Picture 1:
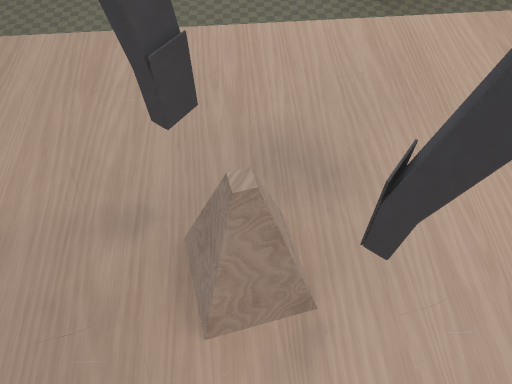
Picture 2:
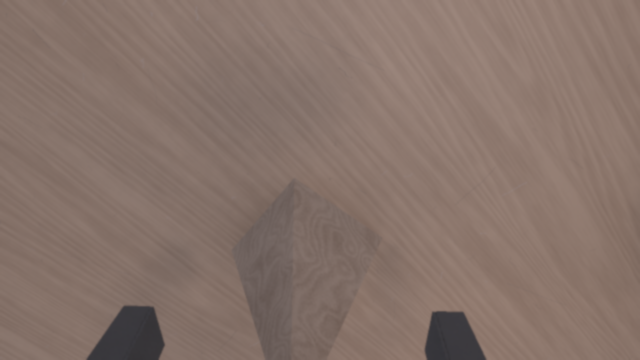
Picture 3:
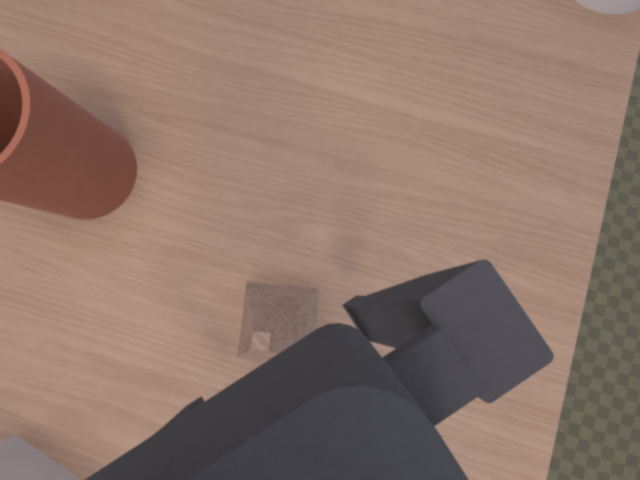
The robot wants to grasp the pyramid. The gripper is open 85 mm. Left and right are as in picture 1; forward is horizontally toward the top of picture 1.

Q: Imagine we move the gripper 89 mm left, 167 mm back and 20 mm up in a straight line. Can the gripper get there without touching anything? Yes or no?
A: No
